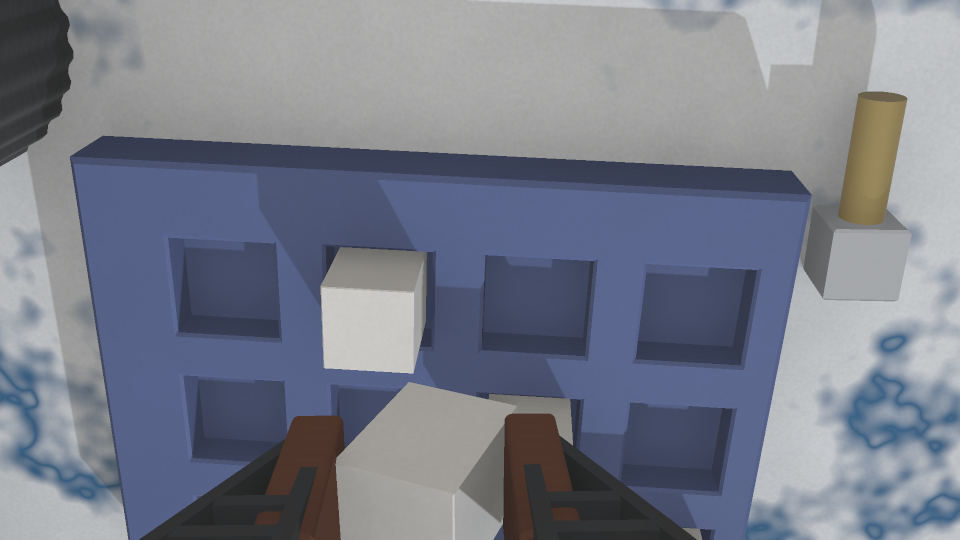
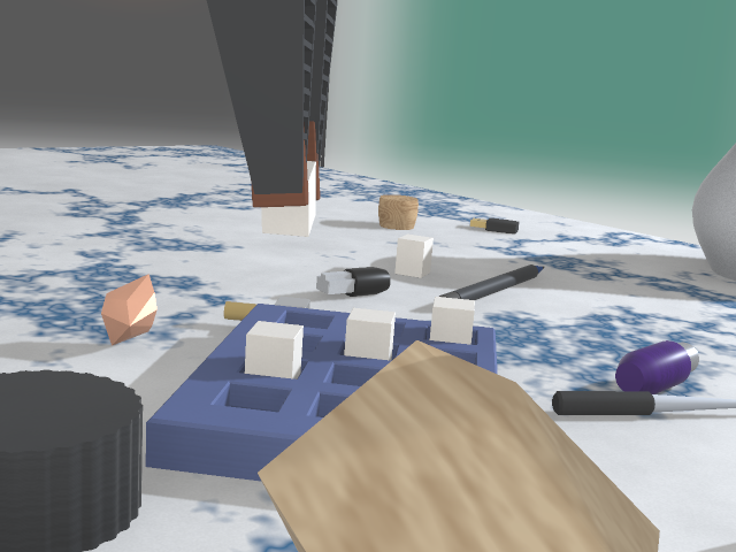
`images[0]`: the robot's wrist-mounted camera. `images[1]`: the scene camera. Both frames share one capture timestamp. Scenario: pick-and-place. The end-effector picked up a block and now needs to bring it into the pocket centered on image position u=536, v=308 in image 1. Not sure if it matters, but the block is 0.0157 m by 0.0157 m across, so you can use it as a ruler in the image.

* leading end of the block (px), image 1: (462, 442)
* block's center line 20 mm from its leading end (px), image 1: (395, 531)
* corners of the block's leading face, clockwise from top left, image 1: (409, 381), (517, 405), (515, 503), (412, 476)
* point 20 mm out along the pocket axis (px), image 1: (536, 363)
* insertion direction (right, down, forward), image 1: [0.06, -0.41, 0.91]
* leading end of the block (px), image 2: (289, 223)
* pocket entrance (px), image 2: (291, 340)
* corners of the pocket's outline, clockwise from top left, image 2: (270, 330), (321, 335), (312, 351), (258, 345)
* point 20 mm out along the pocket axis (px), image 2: (294, 287)
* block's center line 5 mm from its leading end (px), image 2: (289, 210)
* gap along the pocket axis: 44.7 mm
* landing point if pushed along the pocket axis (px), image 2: (282, 348)
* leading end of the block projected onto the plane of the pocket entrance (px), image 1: (480, 300)
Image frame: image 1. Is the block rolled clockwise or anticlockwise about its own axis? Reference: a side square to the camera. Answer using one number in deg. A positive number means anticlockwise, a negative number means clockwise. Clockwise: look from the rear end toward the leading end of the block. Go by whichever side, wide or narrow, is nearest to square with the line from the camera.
31
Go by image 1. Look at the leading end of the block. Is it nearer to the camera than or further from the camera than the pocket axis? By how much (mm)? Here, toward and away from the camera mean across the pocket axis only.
nearer, 0.8 mm
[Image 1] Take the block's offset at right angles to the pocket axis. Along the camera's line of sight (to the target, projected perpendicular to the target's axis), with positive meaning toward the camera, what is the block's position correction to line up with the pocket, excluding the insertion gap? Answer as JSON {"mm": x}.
{"mm": -0.8}
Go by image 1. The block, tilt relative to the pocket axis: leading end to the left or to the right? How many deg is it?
right, 19°
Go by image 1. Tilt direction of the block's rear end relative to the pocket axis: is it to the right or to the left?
left
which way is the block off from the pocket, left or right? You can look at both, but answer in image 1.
left
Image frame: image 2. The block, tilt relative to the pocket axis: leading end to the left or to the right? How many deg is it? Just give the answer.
right, 3°
